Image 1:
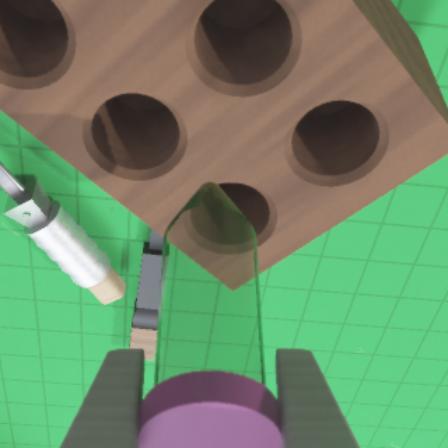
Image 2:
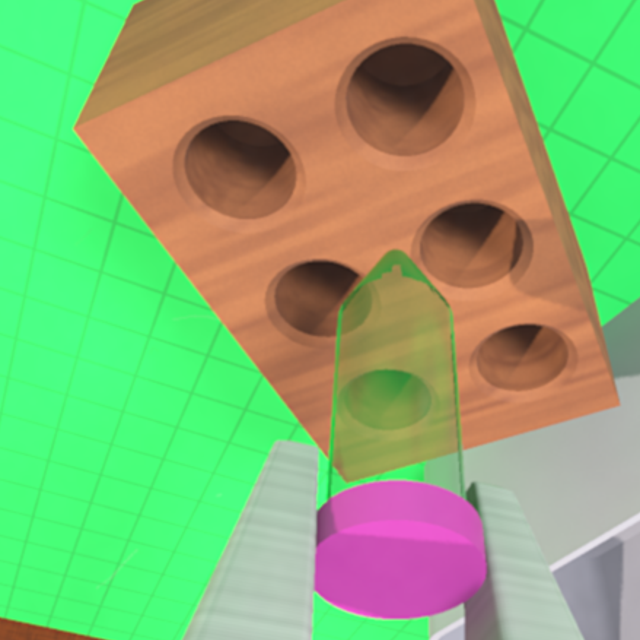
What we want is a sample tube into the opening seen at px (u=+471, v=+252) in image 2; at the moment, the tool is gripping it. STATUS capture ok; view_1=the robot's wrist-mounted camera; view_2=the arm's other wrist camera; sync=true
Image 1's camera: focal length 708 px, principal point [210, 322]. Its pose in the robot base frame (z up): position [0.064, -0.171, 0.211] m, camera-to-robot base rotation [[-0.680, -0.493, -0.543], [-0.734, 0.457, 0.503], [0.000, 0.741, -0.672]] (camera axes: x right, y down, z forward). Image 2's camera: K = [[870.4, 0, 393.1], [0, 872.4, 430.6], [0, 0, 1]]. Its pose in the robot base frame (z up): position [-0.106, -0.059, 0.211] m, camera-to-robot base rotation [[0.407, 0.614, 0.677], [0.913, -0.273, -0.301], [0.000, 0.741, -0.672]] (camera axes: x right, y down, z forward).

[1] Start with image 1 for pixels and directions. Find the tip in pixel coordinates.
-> [209, 190]

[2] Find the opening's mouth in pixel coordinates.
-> [135, 137]

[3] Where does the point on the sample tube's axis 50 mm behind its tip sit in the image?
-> [209, 351]

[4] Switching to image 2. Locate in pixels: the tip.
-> [395, 260]

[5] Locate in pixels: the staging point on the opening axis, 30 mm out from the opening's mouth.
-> [481, 348]

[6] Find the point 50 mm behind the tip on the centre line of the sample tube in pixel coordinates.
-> [395, 457]

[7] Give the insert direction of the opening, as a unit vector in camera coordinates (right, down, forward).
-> [0.00, -0.74, 0.67]

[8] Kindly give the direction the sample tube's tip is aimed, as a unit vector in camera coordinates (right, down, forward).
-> [0.00, -0.74, 0.67]

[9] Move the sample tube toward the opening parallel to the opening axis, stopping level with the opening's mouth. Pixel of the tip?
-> [395, 212]

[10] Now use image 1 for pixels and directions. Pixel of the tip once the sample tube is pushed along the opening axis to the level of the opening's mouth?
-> [209, 152]

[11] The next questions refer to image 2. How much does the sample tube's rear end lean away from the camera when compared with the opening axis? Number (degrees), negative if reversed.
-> 0

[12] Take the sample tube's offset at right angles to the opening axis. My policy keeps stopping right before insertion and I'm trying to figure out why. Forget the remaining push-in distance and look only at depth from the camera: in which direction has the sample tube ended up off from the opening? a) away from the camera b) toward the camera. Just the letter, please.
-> b

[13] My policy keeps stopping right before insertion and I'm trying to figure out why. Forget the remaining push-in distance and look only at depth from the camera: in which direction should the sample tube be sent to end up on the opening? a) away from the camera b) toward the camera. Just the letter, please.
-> a

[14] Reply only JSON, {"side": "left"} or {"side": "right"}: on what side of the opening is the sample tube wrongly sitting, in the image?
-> {"side": "left"}

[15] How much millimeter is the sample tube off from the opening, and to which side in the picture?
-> 15.5 mm to the left
